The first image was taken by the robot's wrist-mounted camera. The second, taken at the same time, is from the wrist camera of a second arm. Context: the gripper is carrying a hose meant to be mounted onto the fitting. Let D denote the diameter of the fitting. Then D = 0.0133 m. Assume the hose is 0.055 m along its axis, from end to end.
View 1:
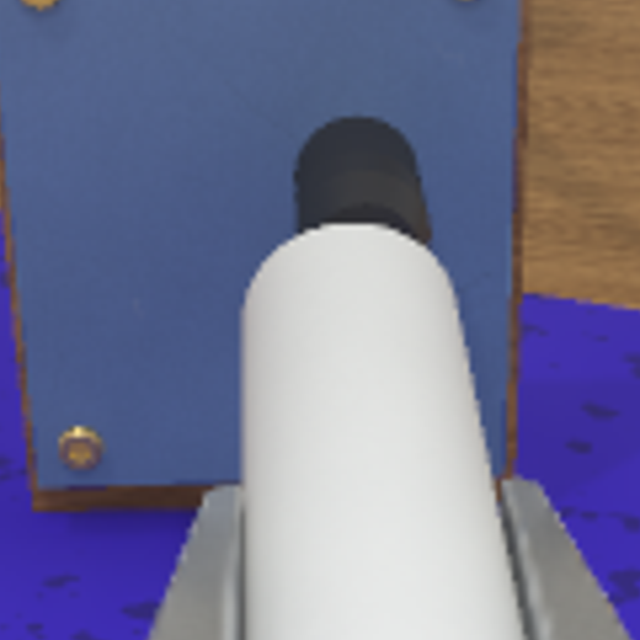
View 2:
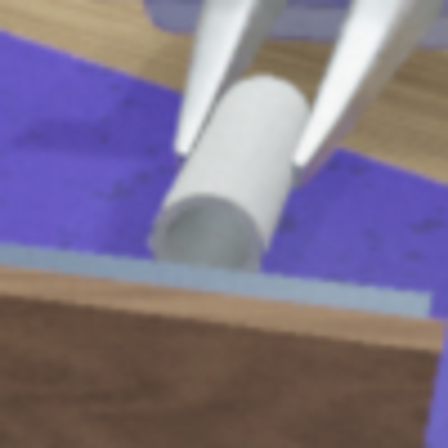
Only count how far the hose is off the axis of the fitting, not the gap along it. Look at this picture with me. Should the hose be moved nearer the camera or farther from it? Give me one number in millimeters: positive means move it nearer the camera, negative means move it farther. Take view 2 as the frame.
-2.5 mm
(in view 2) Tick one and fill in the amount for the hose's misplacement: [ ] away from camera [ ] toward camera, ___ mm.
Toward camera, 2.5 mm
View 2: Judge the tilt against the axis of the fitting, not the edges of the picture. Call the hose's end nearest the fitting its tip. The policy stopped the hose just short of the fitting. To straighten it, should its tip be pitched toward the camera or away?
Its tip should be pitched away from the camera.
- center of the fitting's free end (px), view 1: (365, 256)
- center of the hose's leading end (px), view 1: (349, 318)
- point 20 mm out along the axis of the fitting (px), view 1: (374, 338)
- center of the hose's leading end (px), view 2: (206, 245)
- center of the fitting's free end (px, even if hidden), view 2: (162, 324)
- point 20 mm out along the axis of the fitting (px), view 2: (192, 254)
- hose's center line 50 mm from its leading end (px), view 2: (257, 134)
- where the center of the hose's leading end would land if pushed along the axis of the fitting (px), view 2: (176, 315)
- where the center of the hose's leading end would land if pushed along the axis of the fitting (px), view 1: (343, 237)
